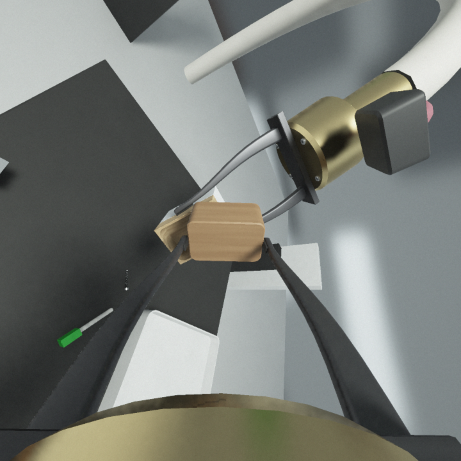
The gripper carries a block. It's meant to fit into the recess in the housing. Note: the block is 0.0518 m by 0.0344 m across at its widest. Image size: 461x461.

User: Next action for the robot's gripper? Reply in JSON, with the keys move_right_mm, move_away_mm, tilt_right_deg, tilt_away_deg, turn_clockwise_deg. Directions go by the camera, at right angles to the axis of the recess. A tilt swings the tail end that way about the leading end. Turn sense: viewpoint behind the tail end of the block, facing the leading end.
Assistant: {"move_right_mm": -23.3, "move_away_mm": 19.4, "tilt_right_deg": -2, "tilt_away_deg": -9, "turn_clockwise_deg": -30}
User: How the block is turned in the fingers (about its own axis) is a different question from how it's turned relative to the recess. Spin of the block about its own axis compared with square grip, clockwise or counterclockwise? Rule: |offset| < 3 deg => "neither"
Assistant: neither
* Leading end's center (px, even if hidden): [226, 221]
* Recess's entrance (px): [194, 234]
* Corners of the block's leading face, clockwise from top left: [193, 201], [259, 203], [255, 238], [196, 236]
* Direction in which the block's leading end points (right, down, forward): [0.00, -0.57, 0.82]
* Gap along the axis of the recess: 0.0027 m
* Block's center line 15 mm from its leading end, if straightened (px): [226, 229]
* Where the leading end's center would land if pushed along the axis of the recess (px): [226, 219]
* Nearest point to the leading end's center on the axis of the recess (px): [194, 236]
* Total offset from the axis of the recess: 0.0303 m
